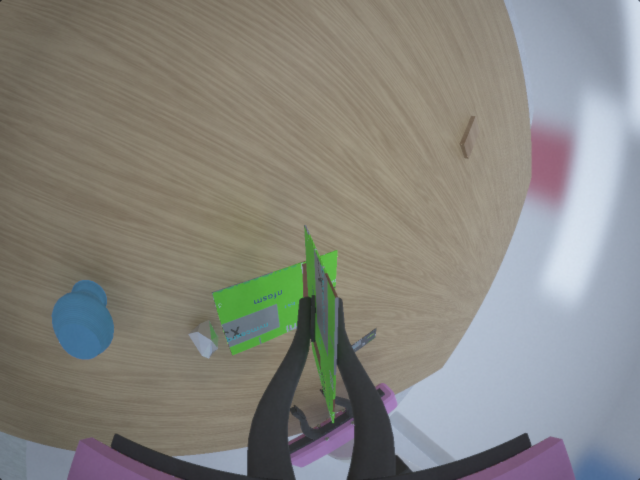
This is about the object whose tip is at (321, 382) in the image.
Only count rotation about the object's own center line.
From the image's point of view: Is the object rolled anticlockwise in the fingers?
Yes

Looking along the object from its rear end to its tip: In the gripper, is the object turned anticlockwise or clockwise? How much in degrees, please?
Anticlockwise, 12.3°

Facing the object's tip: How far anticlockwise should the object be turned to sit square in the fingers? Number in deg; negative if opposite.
12.3
